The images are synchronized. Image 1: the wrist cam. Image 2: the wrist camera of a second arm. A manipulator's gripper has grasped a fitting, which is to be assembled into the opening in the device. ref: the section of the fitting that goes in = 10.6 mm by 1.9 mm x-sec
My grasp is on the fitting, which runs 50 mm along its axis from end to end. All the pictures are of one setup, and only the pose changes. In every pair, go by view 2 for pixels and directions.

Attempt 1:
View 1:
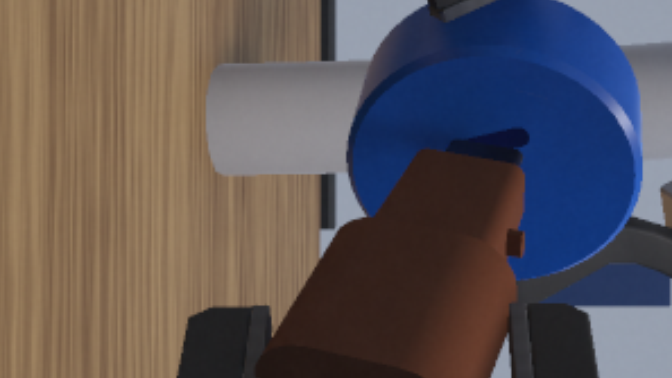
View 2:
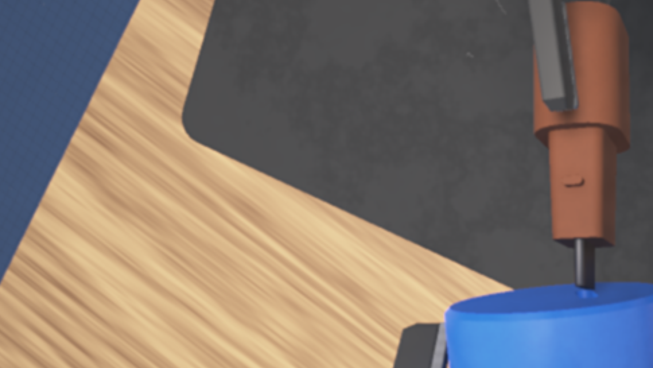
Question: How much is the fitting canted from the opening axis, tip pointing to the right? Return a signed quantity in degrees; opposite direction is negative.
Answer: -4

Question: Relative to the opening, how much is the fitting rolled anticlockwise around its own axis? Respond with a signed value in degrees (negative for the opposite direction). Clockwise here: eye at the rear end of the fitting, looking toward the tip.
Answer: -20

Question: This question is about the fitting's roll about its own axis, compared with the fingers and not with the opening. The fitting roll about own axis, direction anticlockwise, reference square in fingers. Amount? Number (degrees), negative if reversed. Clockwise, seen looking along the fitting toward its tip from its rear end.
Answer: 1

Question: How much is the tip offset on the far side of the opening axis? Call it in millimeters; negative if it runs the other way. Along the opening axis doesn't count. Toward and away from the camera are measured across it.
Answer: 0.0
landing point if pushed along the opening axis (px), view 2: (585,294)

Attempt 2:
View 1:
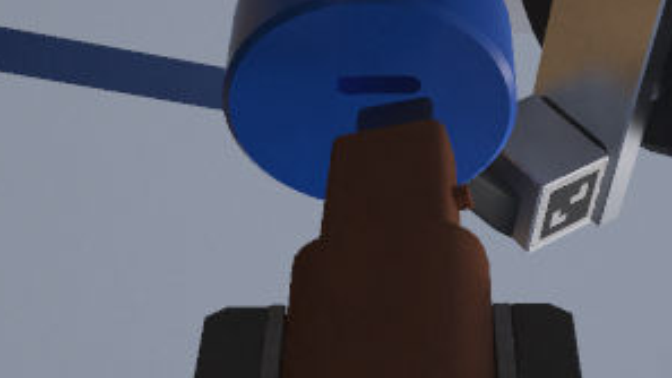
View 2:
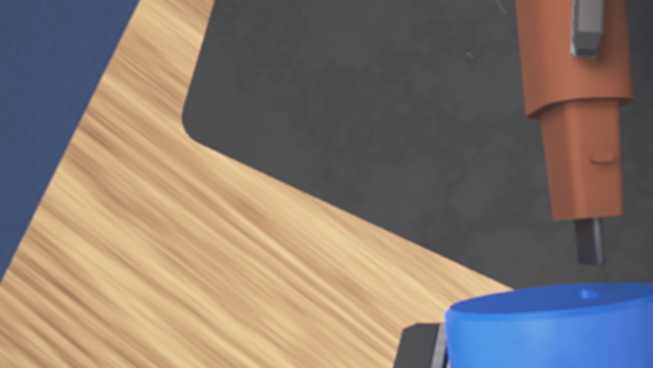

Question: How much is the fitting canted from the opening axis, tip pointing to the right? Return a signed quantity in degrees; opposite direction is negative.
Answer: 0

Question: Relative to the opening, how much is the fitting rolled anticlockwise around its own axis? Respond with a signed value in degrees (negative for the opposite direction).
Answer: 14

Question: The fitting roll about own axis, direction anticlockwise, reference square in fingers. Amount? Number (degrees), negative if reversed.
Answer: 14

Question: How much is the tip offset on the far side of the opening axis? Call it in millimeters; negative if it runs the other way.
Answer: -2.3
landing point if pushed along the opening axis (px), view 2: (594,294)

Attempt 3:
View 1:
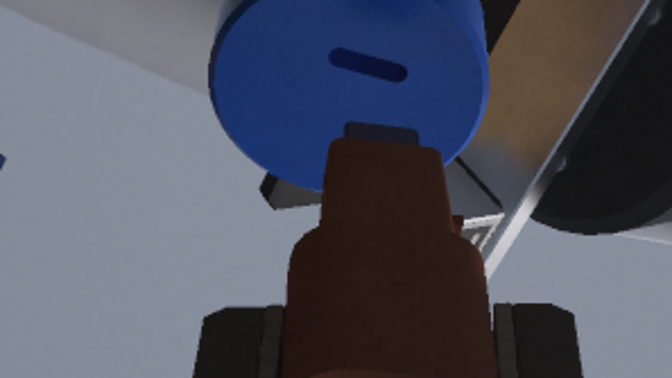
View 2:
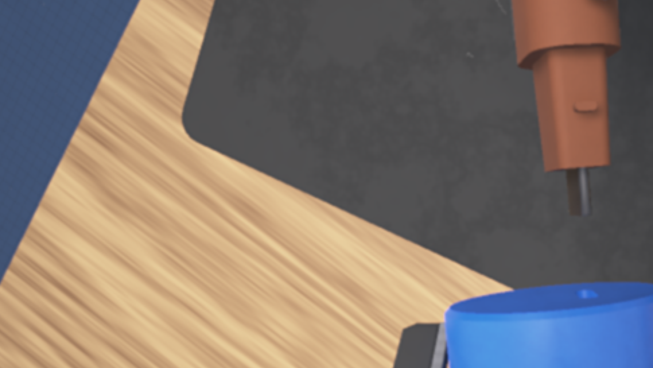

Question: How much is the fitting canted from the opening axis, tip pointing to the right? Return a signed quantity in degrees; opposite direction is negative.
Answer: 0

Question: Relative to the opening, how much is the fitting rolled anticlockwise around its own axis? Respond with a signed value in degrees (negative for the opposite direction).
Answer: 8

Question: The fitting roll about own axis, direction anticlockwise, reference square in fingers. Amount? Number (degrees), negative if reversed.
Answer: -11

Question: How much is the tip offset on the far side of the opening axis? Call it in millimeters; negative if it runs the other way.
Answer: -2.1
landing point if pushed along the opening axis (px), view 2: (587,295)

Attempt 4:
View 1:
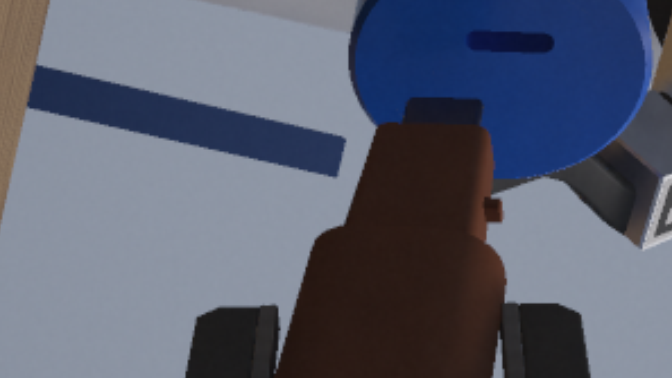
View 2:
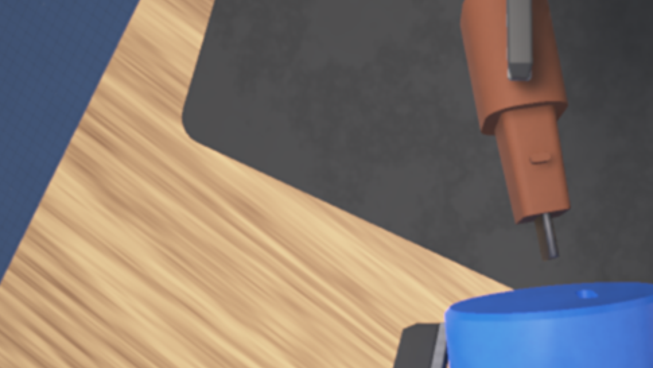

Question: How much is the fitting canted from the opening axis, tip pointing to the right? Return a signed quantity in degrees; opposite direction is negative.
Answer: 6

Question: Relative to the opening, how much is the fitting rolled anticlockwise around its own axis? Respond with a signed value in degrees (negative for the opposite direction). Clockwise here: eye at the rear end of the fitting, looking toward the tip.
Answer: 7

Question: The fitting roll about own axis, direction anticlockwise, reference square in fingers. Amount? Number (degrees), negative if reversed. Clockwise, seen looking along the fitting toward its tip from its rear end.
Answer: 8

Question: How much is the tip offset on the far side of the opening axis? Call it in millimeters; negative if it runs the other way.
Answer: 7.7
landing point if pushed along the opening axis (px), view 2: (553,292)

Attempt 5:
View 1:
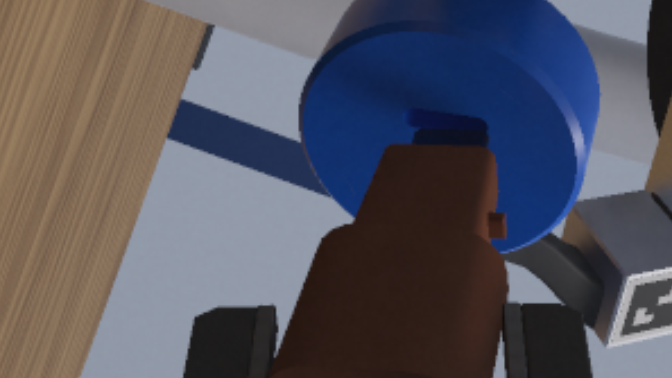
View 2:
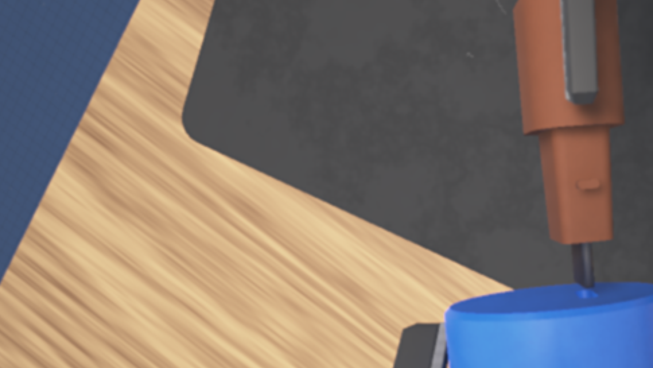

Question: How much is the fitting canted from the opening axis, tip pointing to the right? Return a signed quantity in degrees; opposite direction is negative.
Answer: -1

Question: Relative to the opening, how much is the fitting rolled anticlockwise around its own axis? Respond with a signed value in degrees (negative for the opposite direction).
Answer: 6

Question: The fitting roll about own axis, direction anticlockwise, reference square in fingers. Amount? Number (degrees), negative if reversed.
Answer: 6

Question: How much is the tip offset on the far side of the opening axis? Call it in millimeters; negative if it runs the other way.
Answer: -1.4
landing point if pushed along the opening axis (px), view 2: (585,295)
